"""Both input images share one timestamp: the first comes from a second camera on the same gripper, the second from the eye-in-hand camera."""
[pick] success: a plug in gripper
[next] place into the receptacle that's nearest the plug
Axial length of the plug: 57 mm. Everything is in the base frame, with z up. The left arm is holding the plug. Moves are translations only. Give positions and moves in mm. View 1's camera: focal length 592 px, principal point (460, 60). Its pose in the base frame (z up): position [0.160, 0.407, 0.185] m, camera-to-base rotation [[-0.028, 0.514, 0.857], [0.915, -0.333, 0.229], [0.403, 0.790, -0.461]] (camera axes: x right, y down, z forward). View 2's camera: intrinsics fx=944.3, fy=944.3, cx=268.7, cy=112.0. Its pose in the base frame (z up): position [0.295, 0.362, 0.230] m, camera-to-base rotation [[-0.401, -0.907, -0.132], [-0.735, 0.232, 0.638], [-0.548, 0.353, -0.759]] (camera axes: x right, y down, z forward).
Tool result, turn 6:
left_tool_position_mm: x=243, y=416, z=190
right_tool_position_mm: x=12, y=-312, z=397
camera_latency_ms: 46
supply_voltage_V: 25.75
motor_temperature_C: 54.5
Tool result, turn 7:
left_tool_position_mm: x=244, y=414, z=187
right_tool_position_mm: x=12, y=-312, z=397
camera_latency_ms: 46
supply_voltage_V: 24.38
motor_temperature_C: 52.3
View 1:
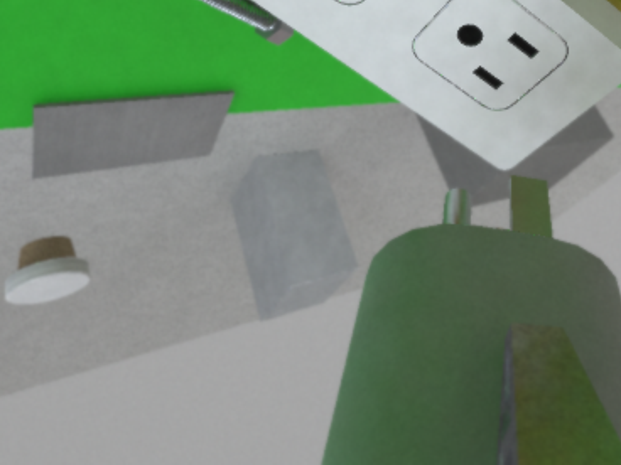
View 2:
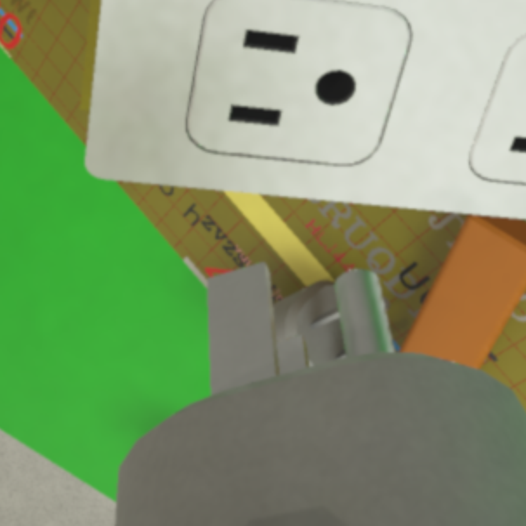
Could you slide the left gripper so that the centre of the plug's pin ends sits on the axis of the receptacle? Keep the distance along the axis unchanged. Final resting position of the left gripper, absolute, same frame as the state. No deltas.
x=242, y=411, z=184
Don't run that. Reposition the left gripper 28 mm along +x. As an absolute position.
x=272, y=414, z=187
